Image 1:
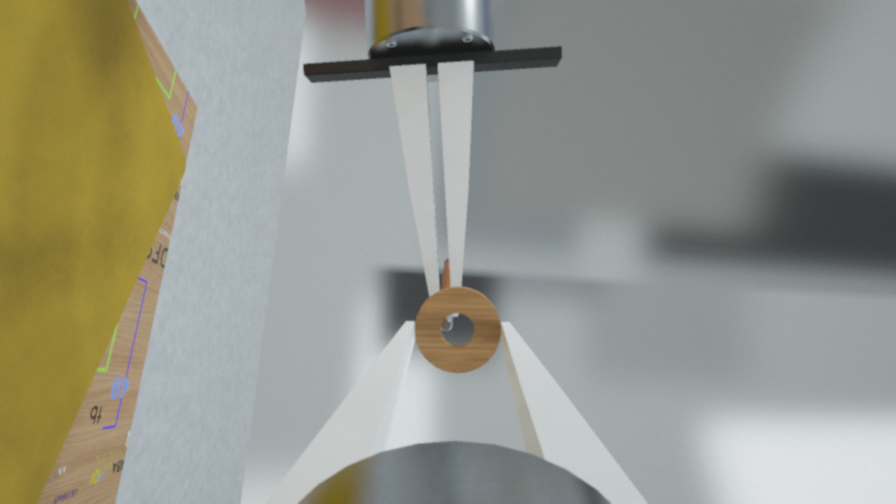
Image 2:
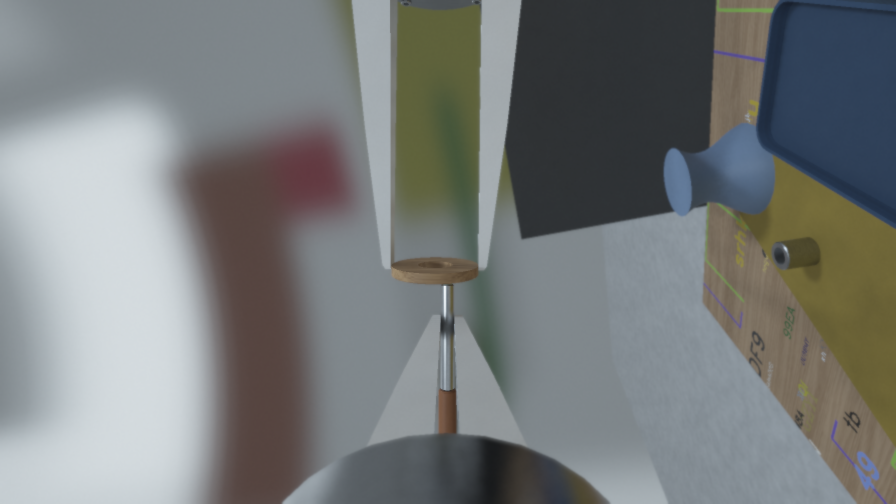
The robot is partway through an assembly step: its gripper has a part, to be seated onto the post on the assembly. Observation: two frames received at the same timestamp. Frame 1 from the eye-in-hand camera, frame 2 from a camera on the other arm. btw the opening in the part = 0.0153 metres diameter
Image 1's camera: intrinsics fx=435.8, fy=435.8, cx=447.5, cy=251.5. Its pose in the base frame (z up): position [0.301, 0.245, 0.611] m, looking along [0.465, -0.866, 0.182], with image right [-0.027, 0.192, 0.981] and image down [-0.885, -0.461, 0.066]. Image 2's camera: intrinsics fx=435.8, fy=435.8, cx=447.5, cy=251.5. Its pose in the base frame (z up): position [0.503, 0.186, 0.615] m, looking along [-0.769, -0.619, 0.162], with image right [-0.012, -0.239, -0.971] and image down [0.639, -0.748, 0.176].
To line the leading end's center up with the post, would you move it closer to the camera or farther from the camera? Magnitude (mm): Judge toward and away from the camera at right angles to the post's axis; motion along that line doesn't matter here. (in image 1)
Farther, 0.2 mm
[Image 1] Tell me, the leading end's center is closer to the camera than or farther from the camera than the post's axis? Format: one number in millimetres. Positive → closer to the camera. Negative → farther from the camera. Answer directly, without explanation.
0.2
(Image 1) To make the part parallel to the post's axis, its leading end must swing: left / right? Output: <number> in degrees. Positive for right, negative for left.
-1
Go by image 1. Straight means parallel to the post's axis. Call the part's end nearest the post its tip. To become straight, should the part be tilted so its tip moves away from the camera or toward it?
It should be tilted so its tip moves toward the camera.
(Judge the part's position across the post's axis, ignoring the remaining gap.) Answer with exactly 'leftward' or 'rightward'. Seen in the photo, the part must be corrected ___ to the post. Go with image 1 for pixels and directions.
leftward
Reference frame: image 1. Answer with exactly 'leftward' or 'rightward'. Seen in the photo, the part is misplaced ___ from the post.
rightward
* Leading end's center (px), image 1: (457, 328)
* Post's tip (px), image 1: (445, 325)
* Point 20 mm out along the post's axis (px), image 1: (444, 341)
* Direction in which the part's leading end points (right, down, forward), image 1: [0.02, -0.05, 1.00]
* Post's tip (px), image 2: (447, 283)
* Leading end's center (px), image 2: (435, 274)
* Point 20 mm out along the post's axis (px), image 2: (447, 238)
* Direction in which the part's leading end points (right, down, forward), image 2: [0.00, 0.99, 0.16]
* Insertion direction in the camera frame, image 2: [0.00, 1.00, 0.04]
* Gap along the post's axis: 4.1 mm
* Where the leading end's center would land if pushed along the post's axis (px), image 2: (435, 283)
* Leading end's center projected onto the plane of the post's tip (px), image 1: (457, 325)
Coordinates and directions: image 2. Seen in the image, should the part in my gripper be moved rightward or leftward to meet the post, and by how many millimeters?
Rightward, 5.4 mm
